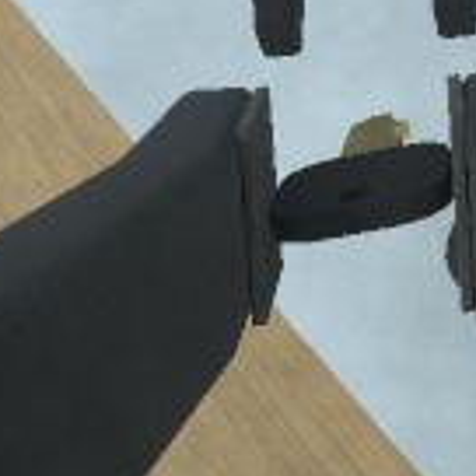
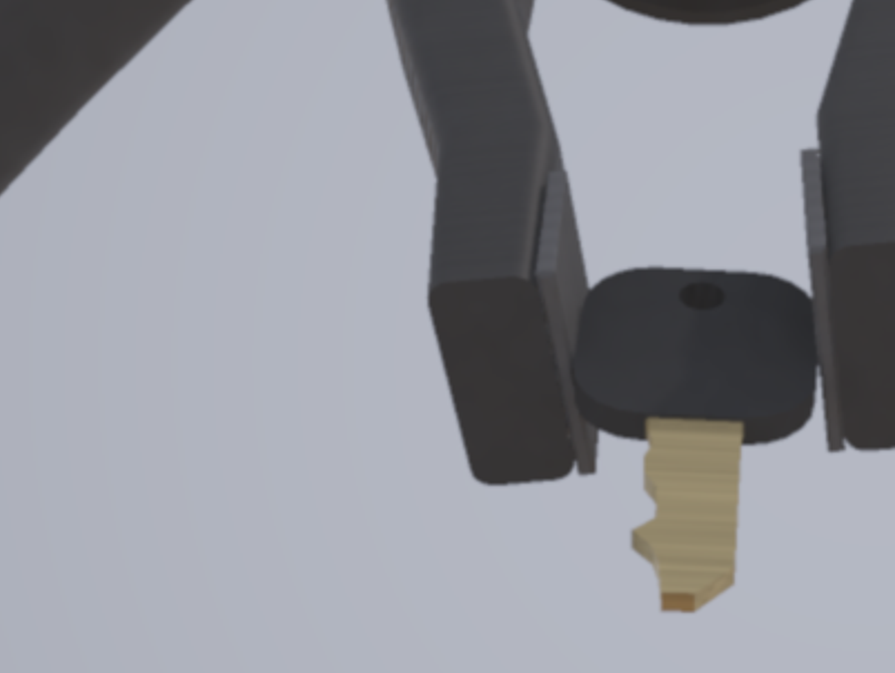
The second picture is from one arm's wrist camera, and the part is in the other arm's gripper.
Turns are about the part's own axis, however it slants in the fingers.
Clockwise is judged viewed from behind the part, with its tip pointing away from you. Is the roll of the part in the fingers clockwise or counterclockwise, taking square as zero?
counterclockwise
